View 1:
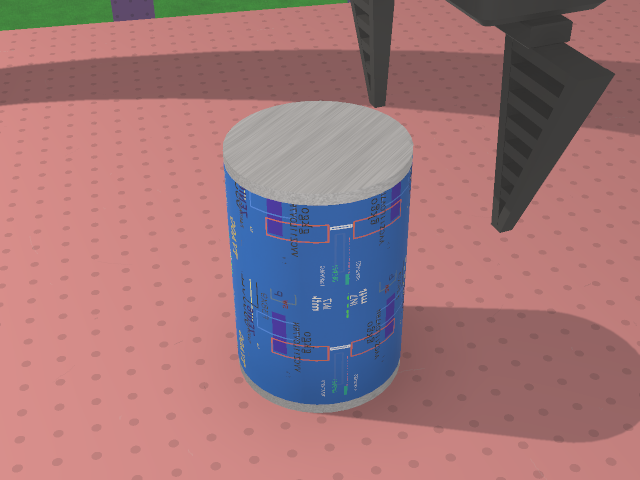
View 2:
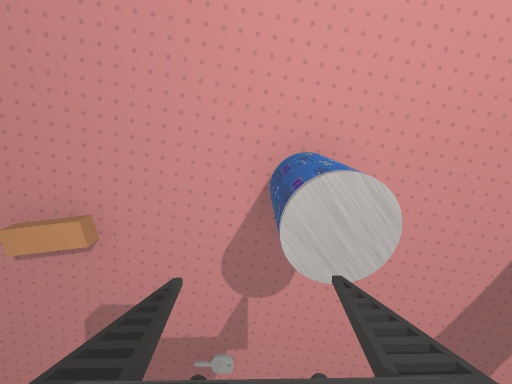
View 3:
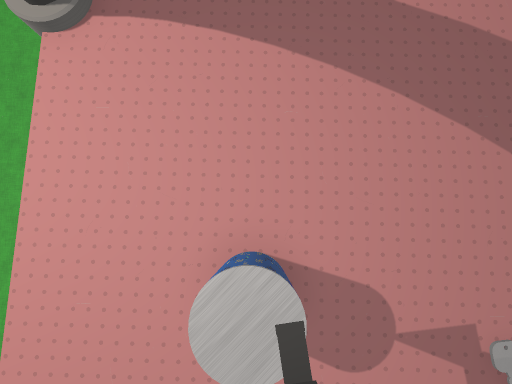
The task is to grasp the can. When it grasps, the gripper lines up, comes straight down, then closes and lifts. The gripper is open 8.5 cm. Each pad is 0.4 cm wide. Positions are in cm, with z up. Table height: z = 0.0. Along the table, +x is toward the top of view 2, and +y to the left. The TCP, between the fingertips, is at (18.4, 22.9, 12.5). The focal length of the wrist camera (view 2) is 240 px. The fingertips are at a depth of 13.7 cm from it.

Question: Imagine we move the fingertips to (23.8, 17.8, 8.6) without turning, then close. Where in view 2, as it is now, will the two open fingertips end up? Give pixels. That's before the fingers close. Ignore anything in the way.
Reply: (270, 174) and (398, 172)

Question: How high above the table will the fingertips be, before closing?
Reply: 8.6 cm

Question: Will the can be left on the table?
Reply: Yes
